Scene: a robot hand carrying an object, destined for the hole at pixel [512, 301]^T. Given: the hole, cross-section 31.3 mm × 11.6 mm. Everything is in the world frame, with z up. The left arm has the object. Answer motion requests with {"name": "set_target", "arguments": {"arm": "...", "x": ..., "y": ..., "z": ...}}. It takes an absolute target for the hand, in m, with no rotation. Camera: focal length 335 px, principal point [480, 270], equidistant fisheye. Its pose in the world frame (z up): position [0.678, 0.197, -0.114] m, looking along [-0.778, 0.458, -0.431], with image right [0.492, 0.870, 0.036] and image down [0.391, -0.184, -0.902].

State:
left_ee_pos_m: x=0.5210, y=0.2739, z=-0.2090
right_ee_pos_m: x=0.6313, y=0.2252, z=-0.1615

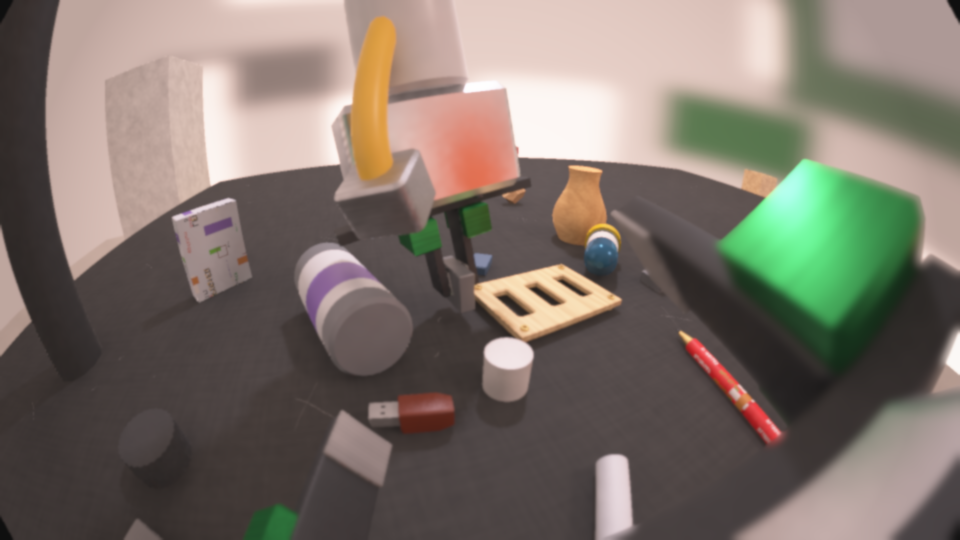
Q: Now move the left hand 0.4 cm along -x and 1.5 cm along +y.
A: {"name": "set_target", "arguments": {"arm": "left", "x": 0.5170, "y": 0.2889, "z": -0.2090}}

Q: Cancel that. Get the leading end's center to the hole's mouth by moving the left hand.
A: {"name": "set_target", "arguments": {"arm": "left", "x": 0.5350, "y": 0.3049, "z": -0.2106}}
